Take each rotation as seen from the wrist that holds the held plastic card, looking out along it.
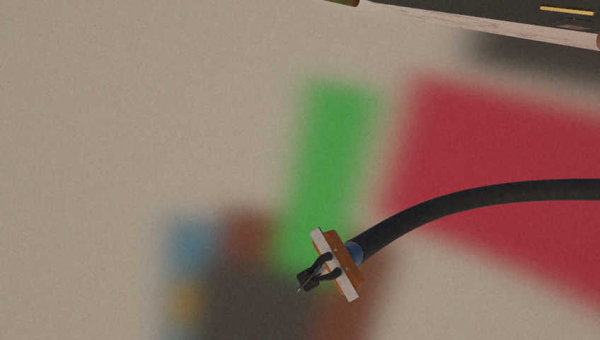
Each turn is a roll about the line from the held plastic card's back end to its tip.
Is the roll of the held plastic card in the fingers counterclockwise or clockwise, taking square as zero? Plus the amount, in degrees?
Clockwise, 16°
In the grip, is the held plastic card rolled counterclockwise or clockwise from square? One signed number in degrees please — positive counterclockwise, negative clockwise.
-16
